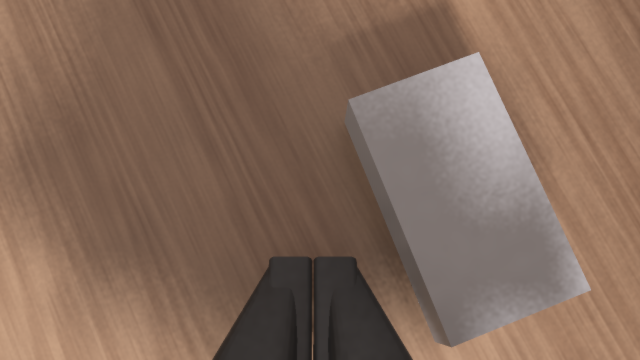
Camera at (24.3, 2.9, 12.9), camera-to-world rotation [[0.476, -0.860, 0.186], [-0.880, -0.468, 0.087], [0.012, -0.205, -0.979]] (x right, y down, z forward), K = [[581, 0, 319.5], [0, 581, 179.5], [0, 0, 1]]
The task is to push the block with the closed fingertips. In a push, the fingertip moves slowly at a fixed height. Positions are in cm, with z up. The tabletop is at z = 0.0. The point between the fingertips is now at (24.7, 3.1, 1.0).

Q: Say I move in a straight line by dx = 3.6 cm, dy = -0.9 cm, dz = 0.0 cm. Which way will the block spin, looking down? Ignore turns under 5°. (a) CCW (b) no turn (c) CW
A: c
